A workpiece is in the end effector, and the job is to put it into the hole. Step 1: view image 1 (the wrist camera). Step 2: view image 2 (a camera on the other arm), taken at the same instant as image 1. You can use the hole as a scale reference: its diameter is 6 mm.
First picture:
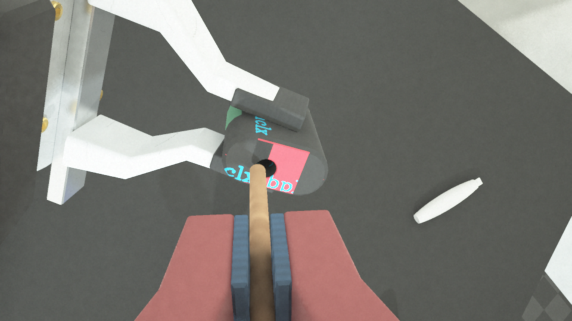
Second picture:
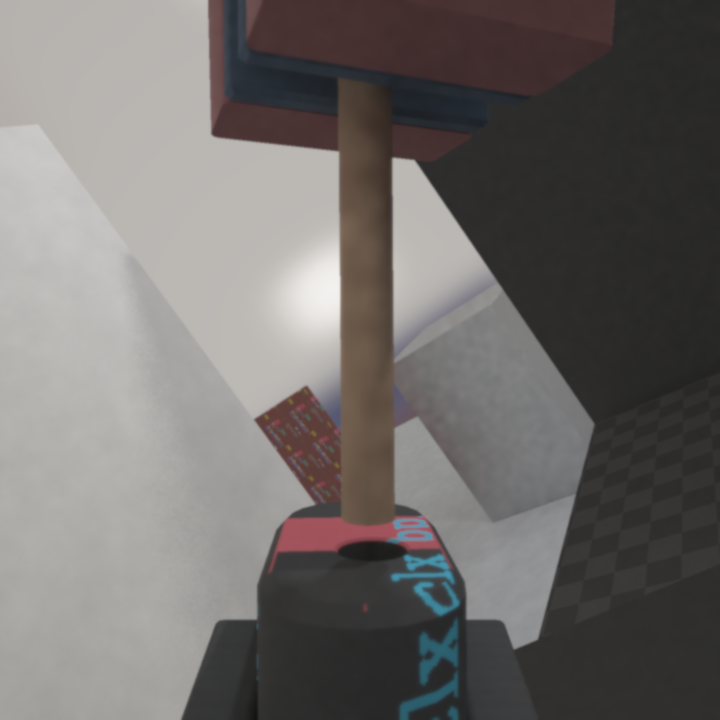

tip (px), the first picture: (257, 171)
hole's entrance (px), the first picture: (265, 168)
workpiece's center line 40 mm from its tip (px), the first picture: (261, 279)
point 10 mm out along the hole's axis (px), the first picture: (267, 188)
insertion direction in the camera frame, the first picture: [-0.08, -0.48, 0.87]
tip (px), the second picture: (368, 518)
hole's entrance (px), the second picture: (372, 548)
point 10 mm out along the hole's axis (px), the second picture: (371, 429)
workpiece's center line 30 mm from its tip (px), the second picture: (365, 140)
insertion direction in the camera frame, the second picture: [0.01, 1.00, 0.01]
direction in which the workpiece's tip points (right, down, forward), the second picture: [0.01, 1.00, 0.01]
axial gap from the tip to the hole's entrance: 3.3 mm
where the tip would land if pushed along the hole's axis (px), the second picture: (368, 559)
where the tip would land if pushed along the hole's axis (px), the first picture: (257, 165)
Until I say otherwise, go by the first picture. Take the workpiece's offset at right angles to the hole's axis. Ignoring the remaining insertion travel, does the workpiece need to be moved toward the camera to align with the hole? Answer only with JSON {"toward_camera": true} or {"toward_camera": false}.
{"toward_camera": false}
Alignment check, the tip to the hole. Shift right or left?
right
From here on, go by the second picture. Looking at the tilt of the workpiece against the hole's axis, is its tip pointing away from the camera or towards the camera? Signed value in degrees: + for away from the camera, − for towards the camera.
0
